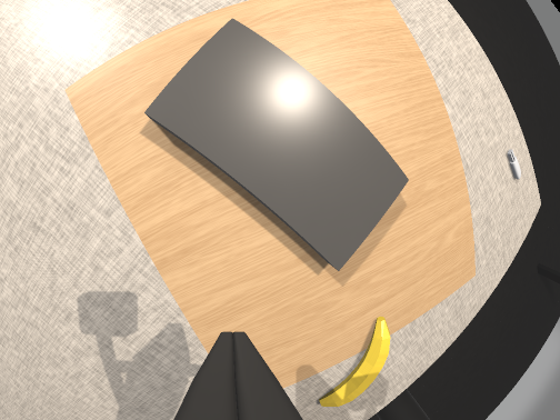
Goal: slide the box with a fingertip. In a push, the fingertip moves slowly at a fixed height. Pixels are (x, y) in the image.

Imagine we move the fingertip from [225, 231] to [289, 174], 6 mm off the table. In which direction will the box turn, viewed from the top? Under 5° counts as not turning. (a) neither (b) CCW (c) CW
b
